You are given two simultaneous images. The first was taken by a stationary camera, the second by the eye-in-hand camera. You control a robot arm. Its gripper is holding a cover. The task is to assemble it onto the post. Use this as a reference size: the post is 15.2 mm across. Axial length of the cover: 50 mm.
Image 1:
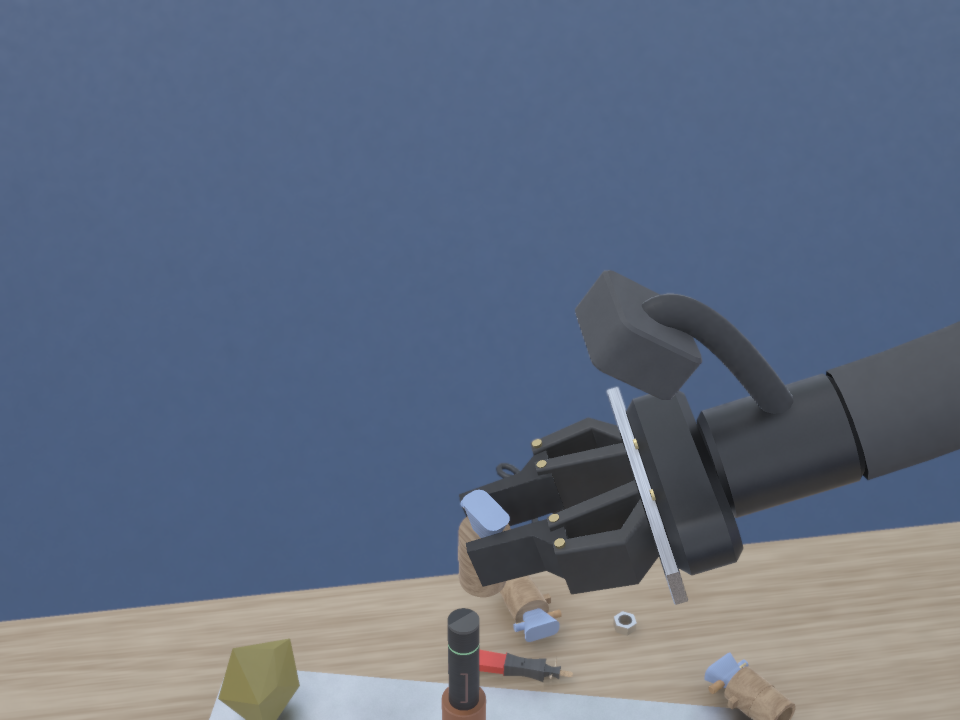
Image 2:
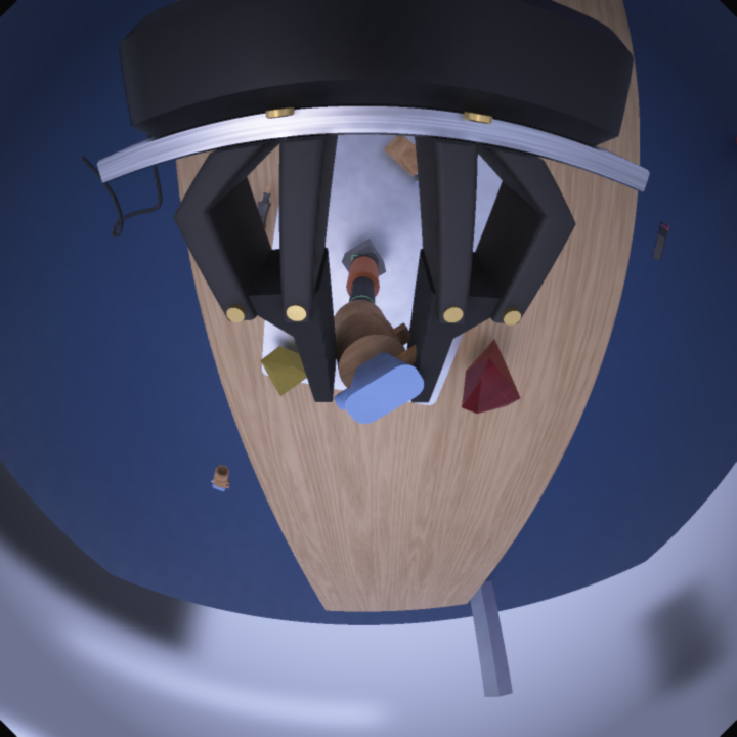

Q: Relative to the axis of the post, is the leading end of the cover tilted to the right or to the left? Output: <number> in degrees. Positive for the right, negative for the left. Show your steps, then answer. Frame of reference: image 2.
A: Leading end at (358, 324)
50 mm back along its center line: (384, 395)
If it were straight, that would be at (354, 397)
The difference has a component of 30.3 px to the right
At about 3.56 px/mm, that's 30.3 / 3.56 = 8.5 mm
Its tail end leans asin(8.5 / 50) = 10° that way, so its leading end points to the left
Final answer: -10
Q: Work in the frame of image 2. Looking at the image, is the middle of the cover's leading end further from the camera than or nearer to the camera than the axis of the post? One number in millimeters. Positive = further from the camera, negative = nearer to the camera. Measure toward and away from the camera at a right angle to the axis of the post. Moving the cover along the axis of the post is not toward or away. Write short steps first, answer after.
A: Image 2: leading end at (358, 324), post at (361, 319)
Image 1: leading end at (482, 577), post at (463, 620)
Let g be the gap along the axis, d the offset away from image 2's camera, and s the offset to the right in image 2
s ≈ -0.9 mm
In image 2 it looks 2.2 mm out along the axis: 0.39 g + 0.92 d + 0.01 s = 2.2
In image 1 it looks 19.0 mm out along the axis: 0.68 g - 0.03 d - 0.73 s = 19.0
Solving: g = 26.6 mm, d = -8.9 mm
Final answer: -8.9
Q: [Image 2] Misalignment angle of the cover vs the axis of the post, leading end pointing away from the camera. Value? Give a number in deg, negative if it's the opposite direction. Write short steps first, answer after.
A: Leading end at (358, 324)
50 mm back along its center line: (384, 395)
If it were straight, that would be at (354, 397)
The difference has a component of 2.0 px nearer to the camera
At about 2.85 px/mm, that's 2.0 / 2.85 = 0.7 mm
Its tail end leans asin(0.7 / 50) = 1° that way, so its leading end points further from the camera
Final answer: 1
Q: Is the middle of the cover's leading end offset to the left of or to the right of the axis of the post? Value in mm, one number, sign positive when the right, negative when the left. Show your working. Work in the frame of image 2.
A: Leading end at (358, 324), post at (361, 319)
Gap along the axis ≈ 26.6 mm
Pushed straight on, it lands at (360, 303)
Its miss has a component of 1.8 px to the left
Scale that way ≈ 2.01 px/mm
Offset = 1.8 / 2.01 = 0.9 mm
Final answer: -0.9
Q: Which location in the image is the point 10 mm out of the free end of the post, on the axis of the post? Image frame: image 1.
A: (463, 605)
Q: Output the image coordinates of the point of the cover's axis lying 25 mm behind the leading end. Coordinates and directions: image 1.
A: (484, 544)
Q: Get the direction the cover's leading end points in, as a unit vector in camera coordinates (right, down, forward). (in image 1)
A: [-0.03, 0.71, 0.71]
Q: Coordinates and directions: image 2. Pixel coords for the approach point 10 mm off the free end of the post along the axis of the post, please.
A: (360, 327)
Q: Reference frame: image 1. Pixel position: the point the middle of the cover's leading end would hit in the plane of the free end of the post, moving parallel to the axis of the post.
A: (482, 617)
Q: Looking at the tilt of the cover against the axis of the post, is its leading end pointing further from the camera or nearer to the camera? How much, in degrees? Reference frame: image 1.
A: 10° further
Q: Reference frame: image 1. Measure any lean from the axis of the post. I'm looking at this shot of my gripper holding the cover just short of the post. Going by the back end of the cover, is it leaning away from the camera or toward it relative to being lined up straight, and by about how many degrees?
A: Toward the camera, 10°
